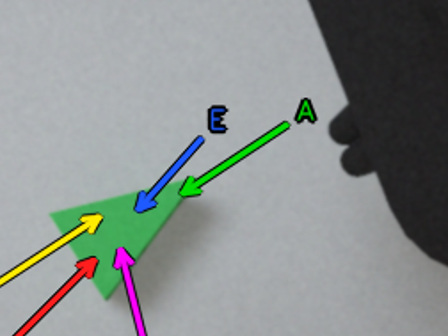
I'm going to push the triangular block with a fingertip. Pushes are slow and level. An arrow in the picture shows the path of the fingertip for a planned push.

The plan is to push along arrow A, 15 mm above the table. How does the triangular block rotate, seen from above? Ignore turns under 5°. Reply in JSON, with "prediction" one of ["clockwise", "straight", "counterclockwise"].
{"prediction": "straight"}
